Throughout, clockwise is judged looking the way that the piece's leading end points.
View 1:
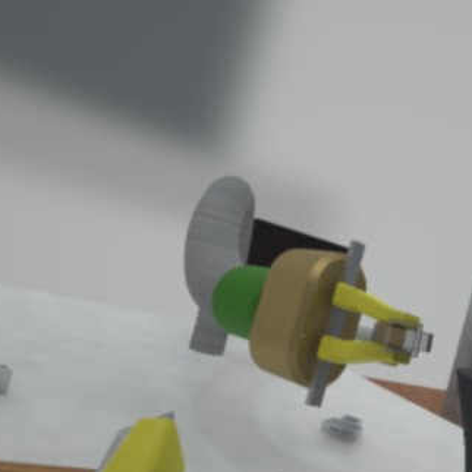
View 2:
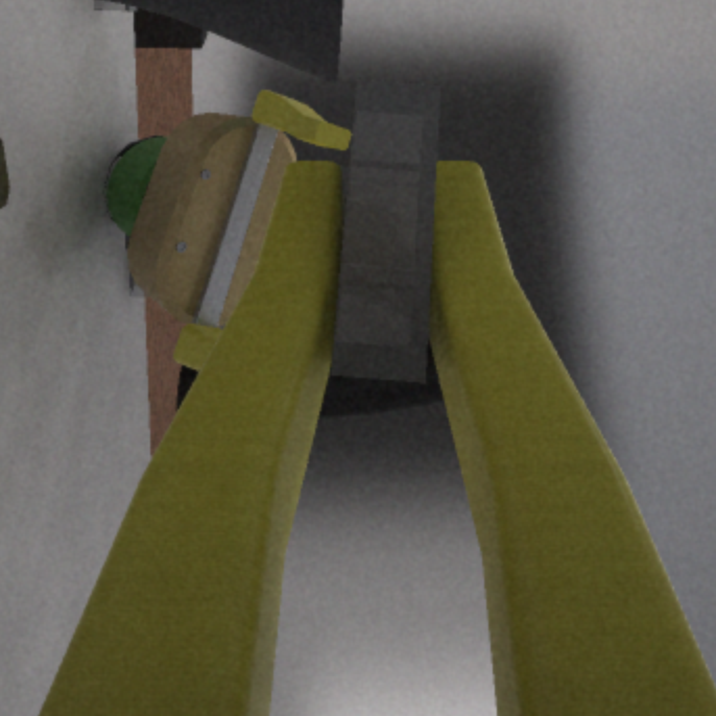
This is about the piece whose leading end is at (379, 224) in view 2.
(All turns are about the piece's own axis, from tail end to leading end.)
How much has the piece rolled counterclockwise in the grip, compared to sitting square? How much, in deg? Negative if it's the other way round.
-4
